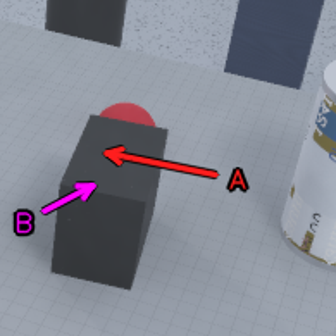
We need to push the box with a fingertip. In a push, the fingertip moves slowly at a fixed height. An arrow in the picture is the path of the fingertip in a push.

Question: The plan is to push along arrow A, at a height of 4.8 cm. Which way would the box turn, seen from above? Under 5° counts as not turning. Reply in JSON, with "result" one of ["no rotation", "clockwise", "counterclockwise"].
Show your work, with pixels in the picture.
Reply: The push goes from (215, 174) to (107, 153).
In the picture, it goes mostly left.
The center of mass is at (110, 200). Projected to the push's height, it's at (113, 178).
The push's line passes above the center of mass.
Pushing left, above the center of mass, turns it counterclockwise.
Answer: {"result": "counterclockwise"}
